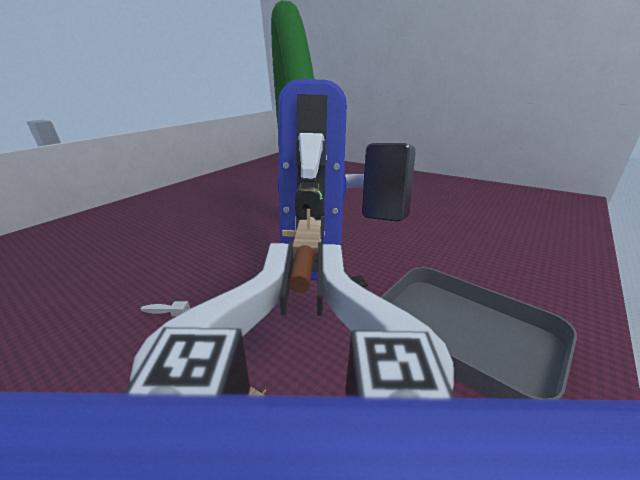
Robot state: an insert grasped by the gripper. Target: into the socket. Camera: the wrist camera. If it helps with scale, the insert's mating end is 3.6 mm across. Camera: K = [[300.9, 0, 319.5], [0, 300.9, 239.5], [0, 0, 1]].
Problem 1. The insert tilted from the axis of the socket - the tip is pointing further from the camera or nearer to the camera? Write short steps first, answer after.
Tip at (311, 220)
30 mm back along its center line: (305, 252)
If it were straight, that would be at (309, 248)
The difference has a component of 4.6 px further from the camera
At about 2.45 px/mm, that's 4.6 / 2.45 = 1.9 mm
Its tail end leans asin(1.9 / 30) = 4° that way, so its tip points nearer to the camera
Answer: nearer

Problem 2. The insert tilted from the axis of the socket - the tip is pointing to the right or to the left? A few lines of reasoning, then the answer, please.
Tip at (311, 220)
30 mm back along its center line: (305, 252)
If it were straight, that would be at (309, 248)
The difference has a component of 3.5 px to the left
At about 2.73 px/mm, that's 3.5 / 2.73 = 1.3 mm
Its tail end leans asin(1.3 / 30) = 2° that way, so its tip points to the right
Answer: right

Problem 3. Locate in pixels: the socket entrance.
(306, 207)

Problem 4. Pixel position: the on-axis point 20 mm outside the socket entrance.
(304, 221)

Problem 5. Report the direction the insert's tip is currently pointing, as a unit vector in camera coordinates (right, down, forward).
[0.05, -0.45, 0.89]

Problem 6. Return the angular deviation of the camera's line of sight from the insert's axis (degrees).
24°
